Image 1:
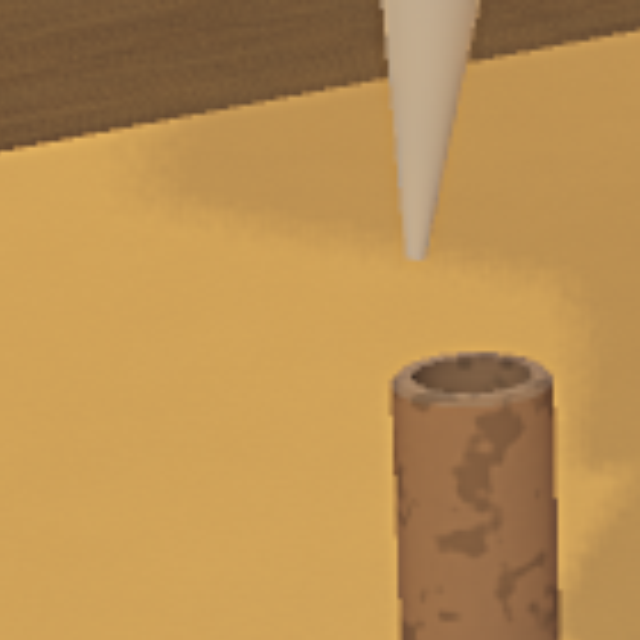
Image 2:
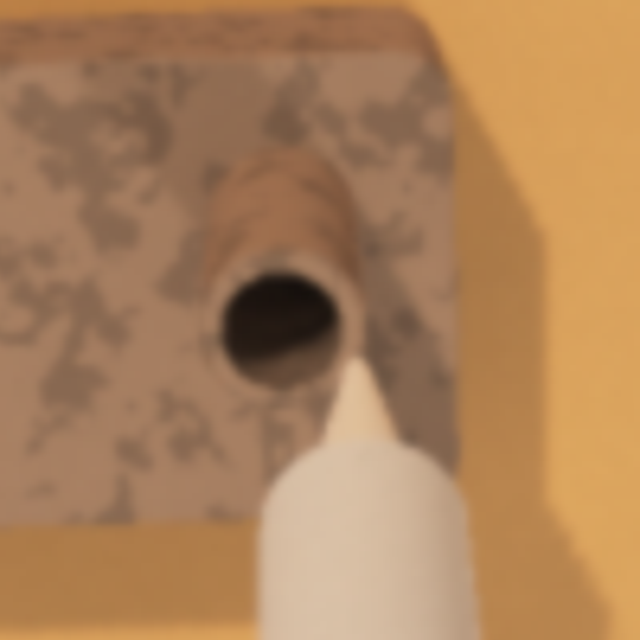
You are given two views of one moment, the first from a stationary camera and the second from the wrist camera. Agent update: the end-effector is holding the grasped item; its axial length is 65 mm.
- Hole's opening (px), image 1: (472, 375)
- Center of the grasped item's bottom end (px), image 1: (415, 257)
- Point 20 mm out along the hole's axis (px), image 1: (461, 42)
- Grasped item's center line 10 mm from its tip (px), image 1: (425, 88)
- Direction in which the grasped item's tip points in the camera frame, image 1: [-0.07, 0.95, 0.32]
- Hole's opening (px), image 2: (281, 330)
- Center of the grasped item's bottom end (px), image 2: (356, 369)
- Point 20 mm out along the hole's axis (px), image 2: (280, 447)
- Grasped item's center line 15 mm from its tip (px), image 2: (362, 501)
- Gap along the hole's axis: 0.006 m
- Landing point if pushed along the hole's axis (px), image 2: (354, 334)
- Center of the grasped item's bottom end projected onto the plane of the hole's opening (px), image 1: (419, 362)
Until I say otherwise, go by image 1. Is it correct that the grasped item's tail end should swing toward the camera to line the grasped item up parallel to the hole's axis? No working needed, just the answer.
Yes
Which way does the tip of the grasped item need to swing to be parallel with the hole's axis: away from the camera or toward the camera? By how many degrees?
Away, 7 deg
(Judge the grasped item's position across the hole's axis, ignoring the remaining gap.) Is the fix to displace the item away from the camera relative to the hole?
No
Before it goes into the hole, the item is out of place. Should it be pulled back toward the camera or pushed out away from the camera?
Pulled back
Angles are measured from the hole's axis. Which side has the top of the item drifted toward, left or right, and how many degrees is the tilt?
Right, 5°
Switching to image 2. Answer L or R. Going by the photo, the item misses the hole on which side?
R
